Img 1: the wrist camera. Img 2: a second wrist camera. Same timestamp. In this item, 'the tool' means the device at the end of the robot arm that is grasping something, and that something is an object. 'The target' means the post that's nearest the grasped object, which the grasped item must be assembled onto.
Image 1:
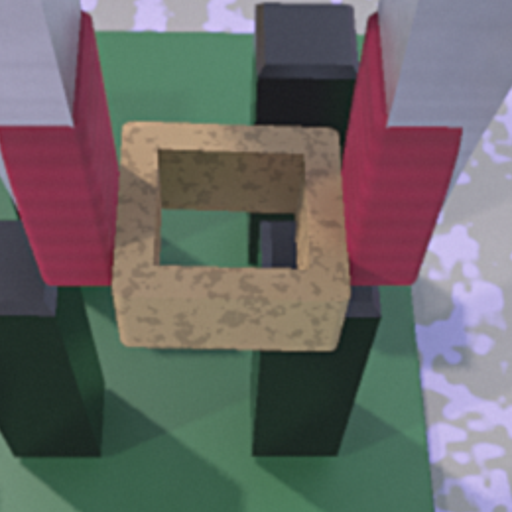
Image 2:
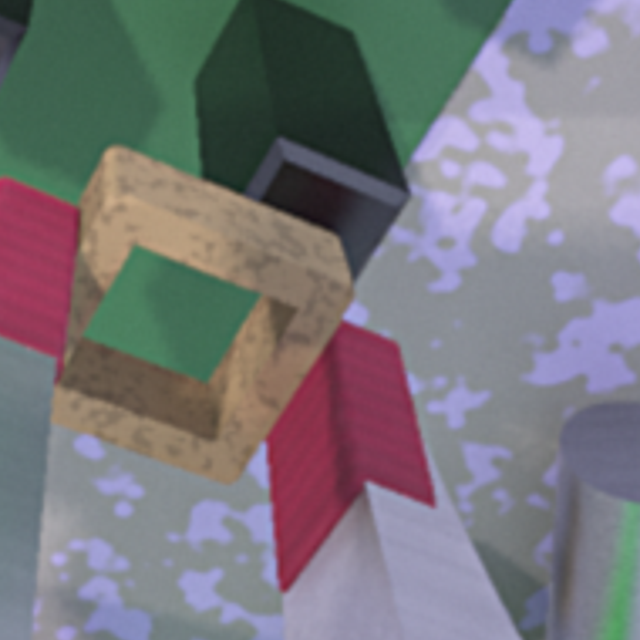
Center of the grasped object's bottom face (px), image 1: (229, 264)
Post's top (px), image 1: (320, 261)
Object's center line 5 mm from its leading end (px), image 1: (230, 232)
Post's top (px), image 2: (310, 232)
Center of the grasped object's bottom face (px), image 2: (171, 291)
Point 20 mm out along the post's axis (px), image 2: (337, 361)
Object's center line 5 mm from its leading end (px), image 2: (174, 323)
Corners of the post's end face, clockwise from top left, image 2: (284, 158), (397, 207), (334, 303), (224, 258)
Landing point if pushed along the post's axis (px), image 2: (169, 244)
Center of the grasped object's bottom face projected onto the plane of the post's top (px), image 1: (228, 307)
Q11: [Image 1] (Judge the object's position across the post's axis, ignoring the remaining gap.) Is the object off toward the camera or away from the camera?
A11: toward the camera
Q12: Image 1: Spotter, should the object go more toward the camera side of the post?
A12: No
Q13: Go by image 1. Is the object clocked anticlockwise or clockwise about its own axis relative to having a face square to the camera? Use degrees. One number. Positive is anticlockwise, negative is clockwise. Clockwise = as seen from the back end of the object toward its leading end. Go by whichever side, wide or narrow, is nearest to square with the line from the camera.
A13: 2.3
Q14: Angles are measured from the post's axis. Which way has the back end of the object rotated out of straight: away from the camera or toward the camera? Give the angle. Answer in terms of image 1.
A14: Away from the camera, 1.9°
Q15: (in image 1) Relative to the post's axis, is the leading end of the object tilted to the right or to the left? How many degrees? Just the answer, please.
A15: Left, 1.1 degrees
